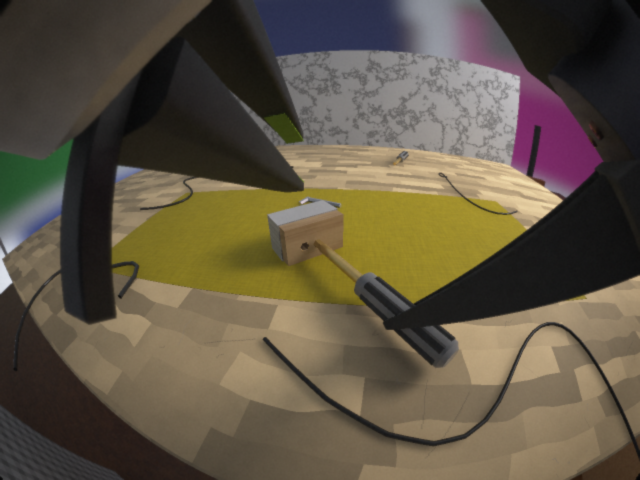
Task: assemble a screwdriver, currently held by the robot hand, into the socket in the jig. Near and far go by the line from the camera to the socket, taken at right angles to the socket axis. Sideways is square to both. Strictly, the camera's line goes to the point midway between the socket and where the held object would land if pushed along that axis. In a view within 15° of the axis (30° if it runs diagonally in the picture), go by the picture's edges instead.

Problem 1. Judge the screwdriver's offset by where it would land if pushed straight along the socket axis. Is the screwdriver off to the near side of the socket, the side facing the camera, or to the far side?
far

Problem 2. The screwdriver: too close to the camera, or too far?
Too far

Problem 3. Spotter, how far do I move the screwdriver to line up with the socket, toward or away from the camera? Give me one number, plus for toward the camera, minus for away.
+7 mm

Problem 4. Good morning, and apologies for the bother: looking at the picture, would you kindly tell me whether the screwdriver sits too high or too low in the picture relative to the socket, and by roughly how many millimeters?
Too high, by 9 mm

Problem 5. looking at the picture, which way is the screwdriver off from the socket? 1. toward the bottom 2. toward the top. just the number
2
